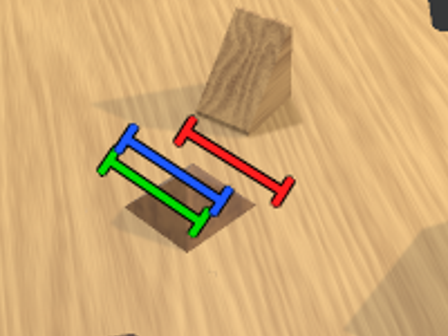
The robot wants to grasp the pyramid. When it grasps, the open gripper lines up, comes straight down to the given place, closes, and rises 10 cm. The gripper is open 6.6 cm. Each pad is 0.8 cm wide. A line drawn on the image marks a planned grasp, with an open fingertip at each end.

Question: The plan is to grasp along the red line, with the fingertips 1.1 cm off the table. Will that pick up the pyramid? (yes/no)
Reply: no
